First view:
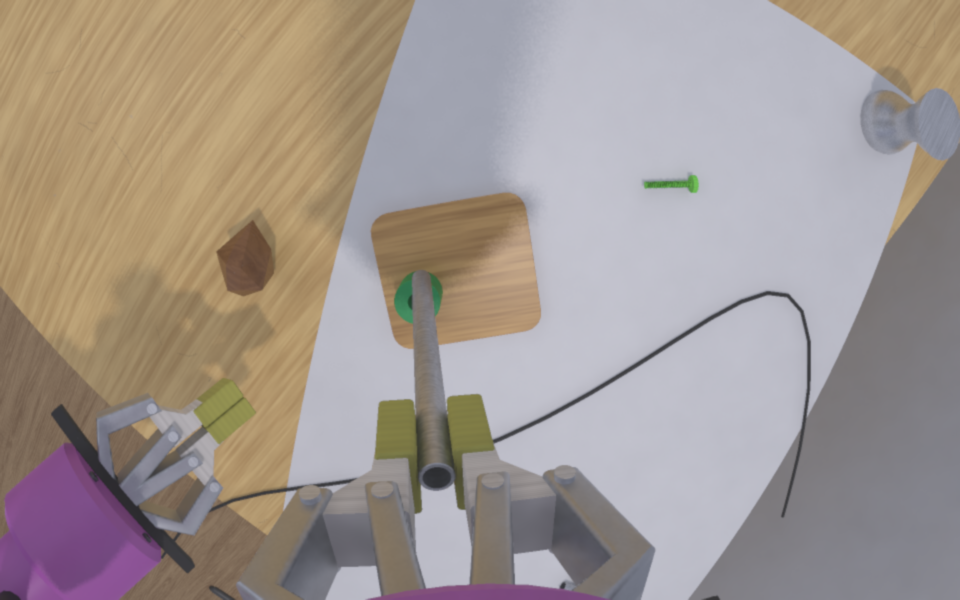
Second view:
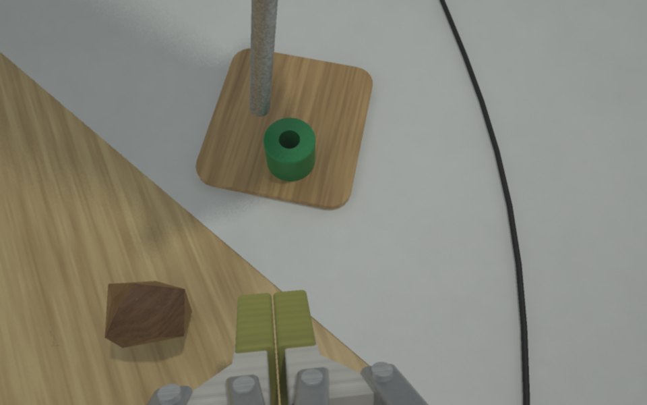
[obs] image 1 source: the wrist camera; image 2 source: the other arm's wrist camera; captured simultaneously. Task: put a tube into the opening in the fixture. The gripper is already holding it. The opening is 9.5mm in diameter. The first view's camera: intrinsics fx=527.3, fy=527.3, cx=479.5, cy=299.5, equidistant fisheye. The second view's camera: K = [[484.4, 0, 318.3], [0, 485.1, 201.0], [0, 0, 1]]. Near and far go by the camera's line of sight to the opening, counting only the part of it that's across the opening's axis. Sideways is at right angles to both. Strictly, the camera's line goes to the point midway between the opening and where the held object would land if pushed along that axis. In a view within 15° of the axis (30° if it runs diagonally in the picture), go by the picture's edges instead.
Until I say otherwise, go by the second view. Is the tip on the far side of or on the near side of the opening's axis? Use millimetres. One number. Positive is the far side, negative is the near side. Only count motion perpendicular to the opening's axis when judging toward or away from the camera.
10.6
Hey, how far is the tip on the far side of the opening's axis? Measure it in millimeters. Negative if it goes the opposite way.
10.6
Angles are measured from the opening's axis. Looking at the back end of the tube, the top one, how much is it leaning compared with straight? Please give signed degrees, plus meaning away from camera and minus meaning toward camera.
+4°
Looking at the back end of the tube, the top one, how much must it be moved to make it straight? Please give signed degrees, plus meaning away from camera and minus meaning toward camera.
-4°
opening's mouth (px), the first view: (417, 302)
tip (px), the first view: (421, 278)
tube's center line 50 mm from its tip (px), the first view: (424, 321)
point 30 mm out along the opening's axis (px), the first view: (409, 322)
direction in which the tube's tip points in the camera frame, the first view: [-0.13, -0.36, 0.92]
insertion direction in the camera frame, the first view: [-0.01, -0.29, 0.96]
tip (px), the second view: (259, 108)
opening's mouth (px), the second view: (289, 139)
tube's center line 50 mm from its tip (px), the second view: (264, 15)
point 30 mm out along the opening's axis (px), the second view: (286, 99)
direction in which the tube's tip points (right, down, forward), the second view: [-0.14, 0.46, 0.87]
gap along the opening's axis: 10.6 mm
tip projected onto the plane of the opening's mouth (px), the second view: (261, 121)
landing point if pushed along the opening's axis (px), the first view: (423, 273)
